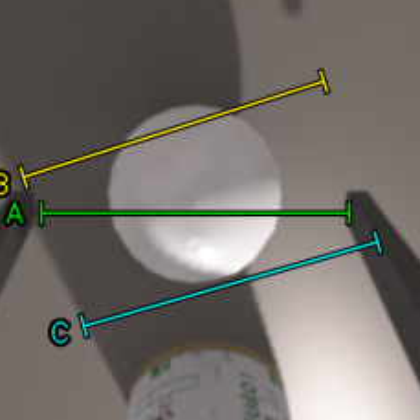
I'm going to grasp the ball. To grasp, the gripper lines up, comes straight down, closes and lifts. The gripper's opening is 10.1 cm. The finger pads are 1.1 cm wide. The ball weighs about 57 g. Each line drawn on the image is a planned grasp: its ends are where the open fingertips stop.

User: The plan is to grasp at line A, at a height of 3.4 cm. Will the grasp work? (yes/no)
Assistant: yes
